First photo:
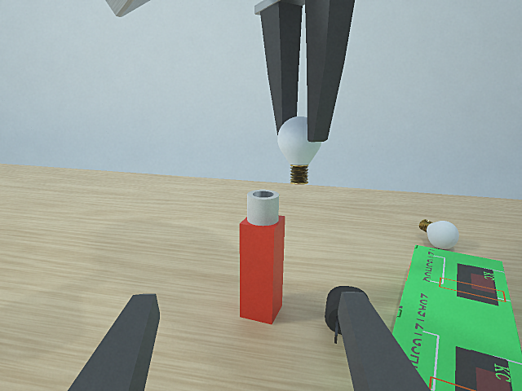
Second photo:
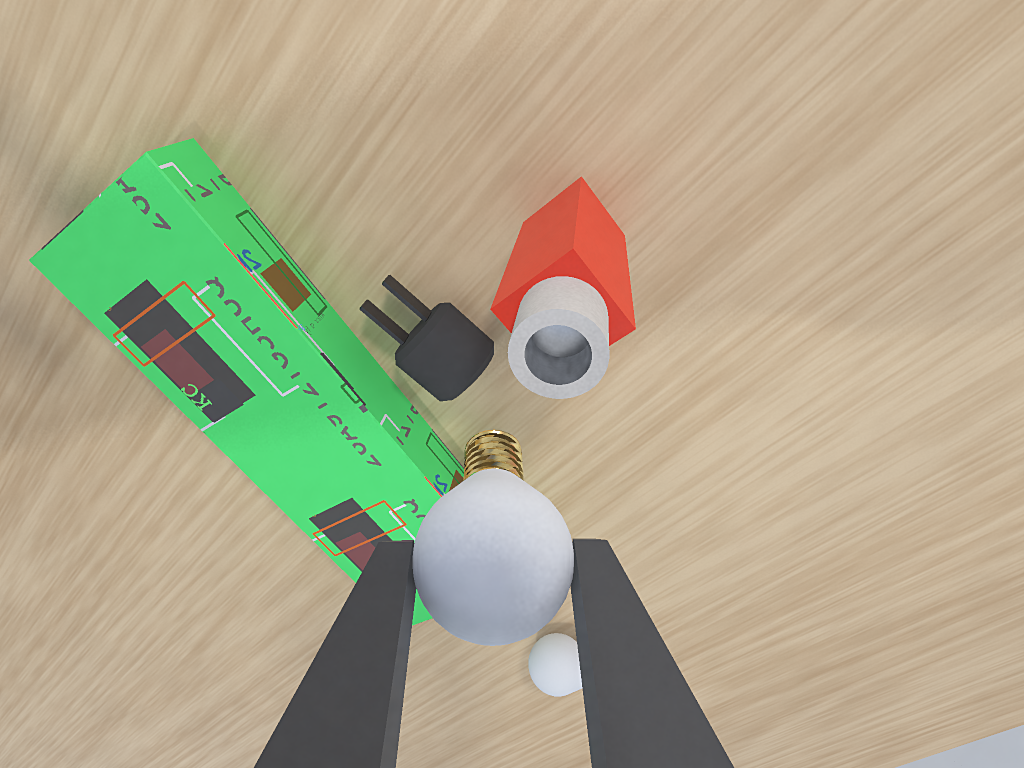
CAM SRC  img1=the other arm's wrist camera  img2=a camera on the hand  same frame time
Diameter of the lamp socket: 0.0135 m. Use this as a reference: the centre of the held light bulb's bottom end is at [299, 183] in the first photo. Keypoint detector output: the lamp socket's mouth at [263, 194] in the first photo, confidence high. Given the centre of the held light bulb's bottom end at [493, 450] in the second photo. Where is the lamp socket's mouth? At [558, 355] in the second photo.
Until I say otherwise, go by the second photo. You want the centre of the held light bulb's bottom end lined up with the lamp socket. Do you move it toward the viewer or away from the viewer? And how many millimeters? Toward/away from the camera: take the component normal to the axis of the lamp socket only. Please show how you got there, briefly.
The second photo: leading end at [493, 450], lamp socket at [558, 355]
The first photo: leading end at [299, 183], lamp socket at [263, 194]
Let g be the gap along the axis, d the offset away from the second photo's camera, and s the offset to the right in the second photo
s ≈ -9.2 mm
In the second photo it looks 21.0 mm out along the axis: 0.47 g + 0.88 d + 0.07 s = 21.0
In the first photo it looks 7.2 mm out along the axis: 0.95 g + 0.12 d + 0.29 s = 7.2
Solving: g = 7.8 mm, d = 20.4 mm
Answer: toward, 20.4 mm
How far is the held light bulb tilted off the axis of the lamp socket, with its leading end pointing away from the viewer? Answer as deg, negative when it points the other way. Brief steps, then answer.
Leading end at [493, 450]
30 mm back along its center line: [493, 569]
If it were straight, that would be at [466, 559]
The difference has a component of 6.1 px away from the viewer
At about 4.22 px/mm, that's 6.1 / 4.22 = 1.4 mm
Its tail end leans asin(1.4 / 30) = 3° that way, so its leading end points toward the viewer
Answer: -3
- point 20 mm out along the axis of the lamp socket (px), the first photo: [263, 163]
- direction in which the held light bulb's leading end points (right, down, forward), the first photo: [0.00, 0.99, 0.16]
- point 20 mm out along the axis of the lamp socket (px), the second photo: [551, 410]
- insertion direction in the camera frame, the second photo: [0.12, -0.51, 0.85]
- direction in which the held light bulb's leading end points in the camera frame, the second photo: [-0.03, -0.57, 0.82]
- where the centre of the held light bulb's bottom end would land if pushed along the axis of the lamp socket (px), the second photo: [498, 428]
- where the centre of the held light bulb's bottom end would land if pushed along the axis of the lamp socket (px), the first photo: [298, 195]
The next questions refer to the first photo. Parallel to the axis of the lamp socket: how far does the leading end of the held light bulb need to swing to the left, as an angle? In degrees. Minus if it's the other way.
1
